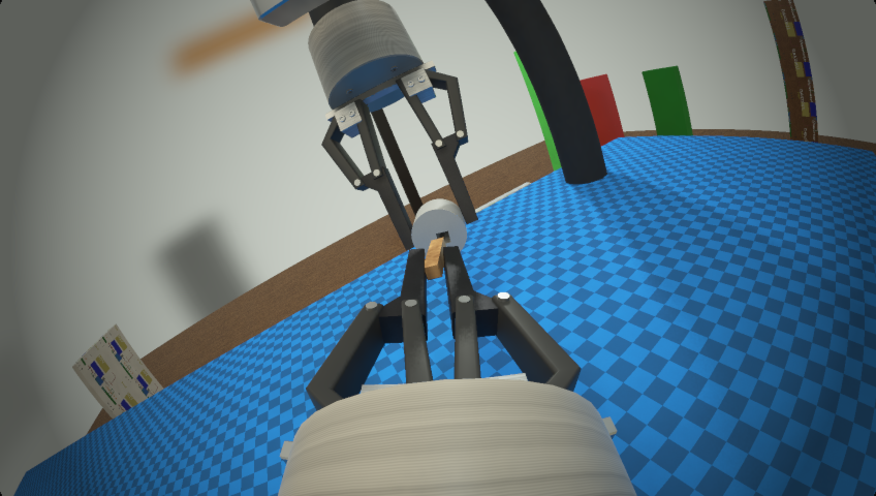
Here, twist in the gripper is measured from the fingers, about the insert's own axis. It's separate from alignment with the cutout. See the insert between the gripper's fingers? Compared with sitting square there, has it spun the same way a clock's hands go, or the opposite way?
It has spun the opposite way to a clock's hands, by 14°.
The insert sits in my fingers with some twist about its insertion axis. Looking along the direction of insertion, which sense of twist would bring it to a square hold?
Clockwise
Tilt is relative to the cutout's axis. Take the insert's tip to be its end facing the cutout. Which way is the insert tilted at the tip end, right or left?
Right
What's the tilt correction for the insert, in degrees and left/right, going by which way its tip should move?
3° left
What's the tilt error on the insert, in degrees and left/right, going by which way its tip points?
3° right
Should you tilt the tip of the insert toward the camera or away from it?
toward
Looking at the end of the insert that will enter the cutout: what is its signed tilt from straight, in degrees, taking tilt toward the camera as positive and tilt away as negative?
-5°
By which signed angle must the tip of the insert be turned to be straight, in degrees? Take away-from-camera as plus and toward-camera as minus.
-5°
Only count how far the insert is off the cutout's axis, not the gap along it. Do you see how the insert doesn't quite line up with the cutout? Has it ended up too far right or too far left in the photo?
It's ended up too far left.
